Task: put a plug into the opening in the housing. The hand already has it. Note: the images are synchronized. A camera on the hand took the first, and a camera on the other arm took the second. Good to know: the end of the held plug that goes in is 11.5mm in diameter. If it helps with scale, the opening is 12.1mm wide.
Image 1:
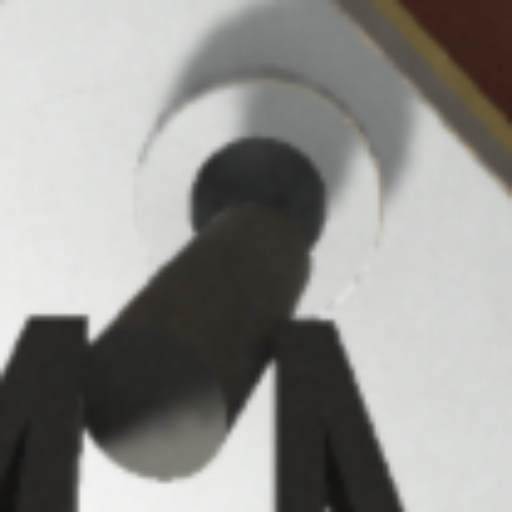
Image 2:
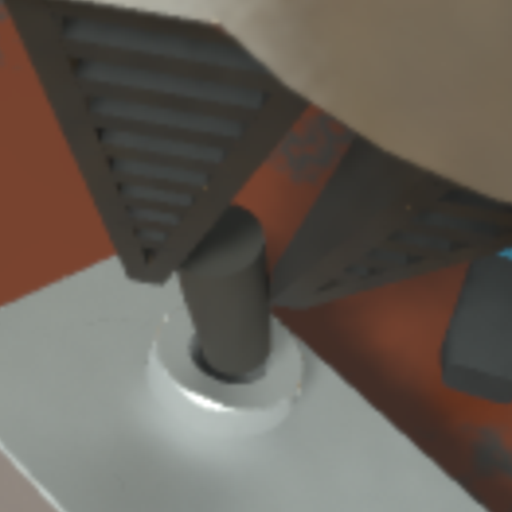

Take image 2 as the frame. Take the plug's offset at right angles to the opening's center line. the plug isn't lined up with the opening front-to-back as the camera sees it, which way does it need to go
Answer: back, away from the camera
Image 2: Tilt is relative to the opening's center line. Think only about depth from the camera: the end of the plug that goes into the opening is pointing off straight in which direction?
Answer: Away from the camera
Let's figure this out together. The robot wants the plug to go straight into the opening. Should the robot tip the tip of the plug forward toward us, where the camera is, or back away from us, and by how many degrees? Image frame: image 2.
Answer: Forward toward us, 15 degrees.
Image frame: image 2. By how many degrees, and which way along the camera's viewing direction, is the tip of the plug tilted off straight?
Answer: 15° away from the camera
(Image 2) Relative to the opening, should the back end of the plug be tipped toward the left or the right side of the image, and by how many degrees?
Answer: Toward the right side, 17 degrees
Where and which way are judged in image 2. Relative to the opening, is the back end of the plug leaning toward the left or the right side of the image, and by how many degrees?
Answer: Toward the left side, 17 degrees
